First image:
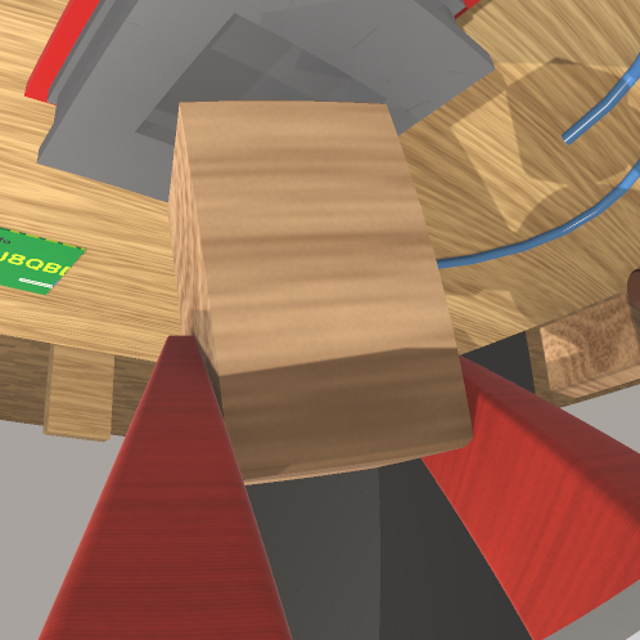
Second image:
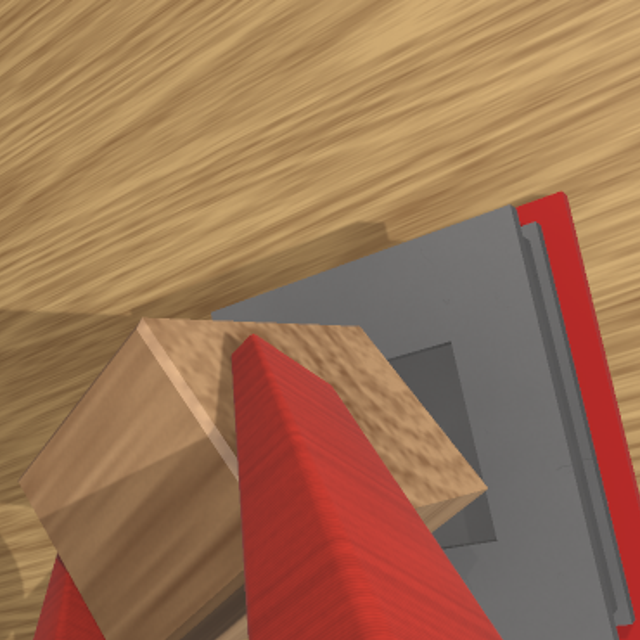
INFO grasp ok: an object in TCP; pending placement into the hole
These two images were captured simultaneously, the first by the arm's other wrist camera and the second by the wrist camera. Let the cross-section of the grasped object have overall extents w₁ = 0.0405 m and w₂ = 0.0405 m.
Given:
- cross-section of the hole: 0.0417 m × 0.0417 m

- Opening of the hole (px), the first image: (259, 112)
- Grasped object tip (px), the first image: (266, 156)
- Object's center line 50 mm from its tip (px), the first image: (309, 387)
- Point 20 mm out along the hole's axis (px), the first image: (266, 182)
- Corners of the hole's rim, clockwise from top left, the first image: (234, 12), (387, 99), (274, 185), (134, 132)
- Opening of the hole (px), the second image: (377, 461)
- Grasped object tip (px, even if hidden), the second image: (353, 467)
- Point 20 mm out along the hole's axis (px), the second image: (340, 467)
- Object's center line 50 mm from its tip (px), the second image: (197, 495)
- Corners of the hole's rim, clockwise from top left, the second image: (273, 391), (450, 341), (497, 541), (311, 568)
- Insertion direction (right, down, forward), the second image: [0.58, -0.07, 0.81]
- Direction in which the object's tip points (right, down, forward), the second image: [0.69, -0.09, 0.72]
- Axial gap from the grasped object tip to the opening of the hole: 13.1 mm
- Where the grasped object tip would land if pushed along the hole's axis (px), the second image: (376, 463)
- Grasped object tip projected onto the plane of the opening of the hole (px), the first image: (261, 111)

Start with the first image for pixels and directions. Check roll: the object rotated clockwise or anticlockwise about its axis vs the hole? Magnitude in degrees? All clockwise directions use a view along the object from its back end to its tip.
Anticlockwise, 26°

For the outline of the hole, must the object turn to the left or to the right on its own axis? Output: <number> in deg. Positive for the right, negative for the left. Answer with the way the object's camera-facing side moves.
26

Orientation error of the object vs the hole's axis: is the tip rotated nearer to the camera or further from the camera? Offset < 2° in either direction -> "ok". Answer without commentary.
Nearer

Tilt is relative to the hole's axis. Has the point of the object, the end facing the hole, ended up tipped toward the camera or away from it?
Toward the camera

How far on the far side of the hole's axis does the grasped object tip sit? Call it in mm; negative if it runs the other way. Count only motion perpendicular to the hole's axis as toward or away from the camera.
-0.2

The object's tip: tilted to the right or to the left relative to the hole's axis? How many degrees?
Left, 6°

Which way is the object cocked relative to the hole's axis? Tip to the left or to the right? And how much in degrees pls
Left, 6°
